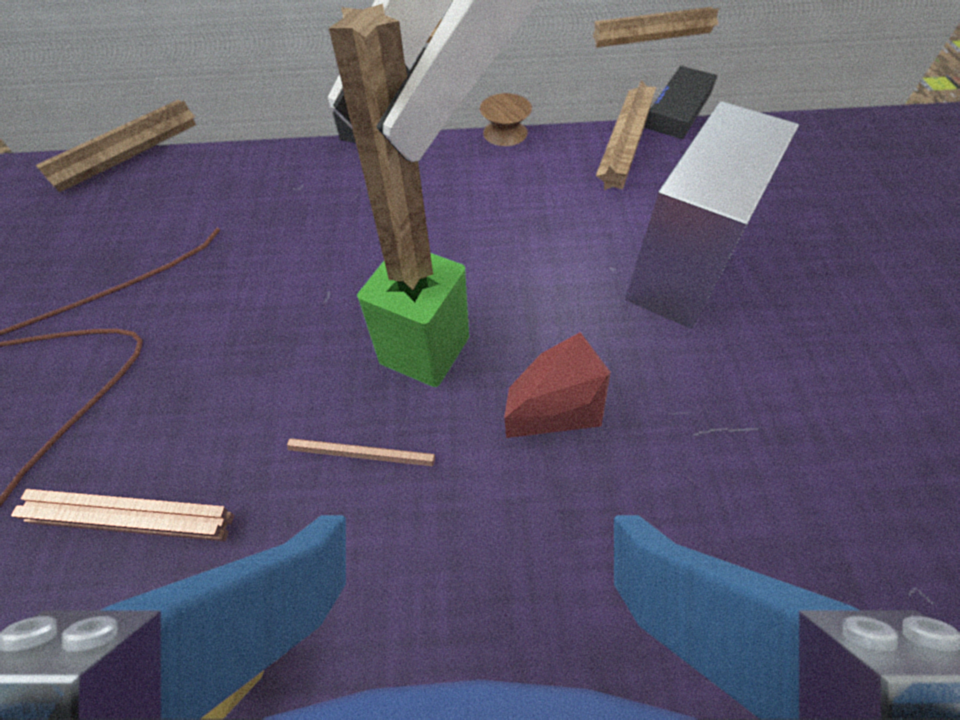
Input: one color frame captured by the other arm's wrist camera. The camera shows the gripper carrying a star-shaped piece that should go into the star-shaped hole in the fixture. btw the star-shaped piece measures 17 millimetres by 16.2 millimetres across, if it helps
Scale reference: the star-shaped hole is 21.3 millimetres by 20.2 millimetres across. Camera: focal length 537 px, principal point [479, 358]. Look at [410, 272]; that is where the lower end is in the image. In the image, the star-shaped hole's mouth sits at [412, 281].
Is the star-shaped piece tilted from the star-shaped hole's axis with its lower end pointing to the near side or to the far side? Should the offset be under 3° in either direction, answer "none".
none
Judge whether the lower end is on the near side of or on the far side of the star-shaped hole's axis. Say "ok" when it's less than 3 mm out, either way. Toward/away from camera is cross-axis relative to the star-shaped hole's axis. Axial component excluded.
ok
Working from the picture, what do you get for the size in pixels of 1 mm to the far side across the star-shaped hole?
1.9
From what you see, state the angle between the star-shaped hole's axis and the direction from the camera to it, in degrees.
42
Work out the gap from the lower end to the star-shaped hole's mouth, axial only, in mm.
5.2
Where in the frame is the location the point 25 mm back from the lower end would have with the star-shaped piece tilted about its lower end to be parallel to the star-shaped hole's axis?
[401, 222]
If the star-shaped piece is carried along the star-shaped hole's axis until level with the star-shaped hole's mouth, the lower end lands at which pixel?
[412, 281]
